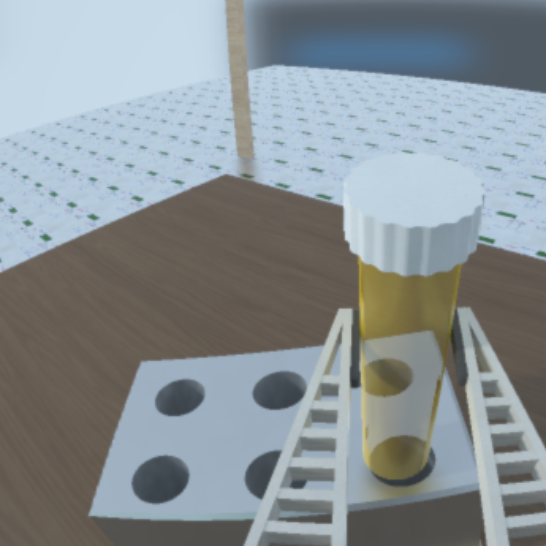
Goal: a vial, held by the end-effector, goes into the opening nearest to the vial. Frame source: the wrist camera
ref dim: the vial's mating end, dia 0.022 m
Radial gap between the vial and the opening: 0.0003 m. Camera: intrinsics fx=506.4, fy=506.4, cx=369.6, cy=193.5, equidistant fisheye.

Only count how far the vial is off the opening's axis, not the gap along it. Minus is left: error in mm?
-2 mm
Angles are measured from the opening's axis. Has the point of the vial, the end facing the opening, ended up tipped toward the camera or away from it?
Away from it
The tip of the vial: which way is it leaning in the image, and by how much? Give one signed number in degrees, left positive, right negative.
5°
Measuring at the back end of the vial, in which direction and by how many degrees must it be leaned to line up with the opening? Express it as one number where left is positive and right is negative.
+5°
